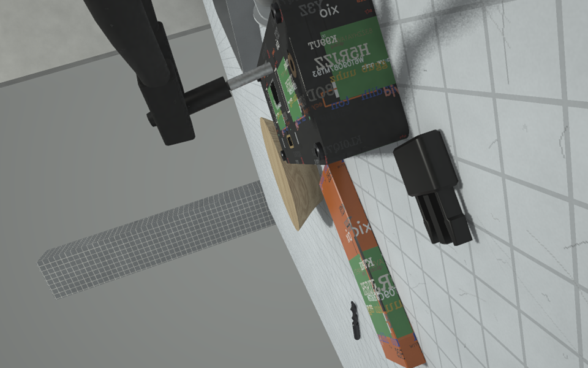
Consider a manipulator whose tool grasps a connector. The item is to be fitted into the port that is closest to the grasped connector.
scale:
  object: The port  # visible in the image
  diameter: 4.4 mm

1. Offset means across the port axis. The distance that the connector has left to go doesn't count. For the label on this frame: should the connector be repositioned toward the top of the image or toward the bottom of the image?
Bottom
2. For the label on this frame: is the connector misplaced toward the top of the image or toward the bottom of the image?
Top
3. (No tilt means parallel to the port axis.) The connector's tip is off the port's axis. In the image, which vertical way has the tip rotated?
Up
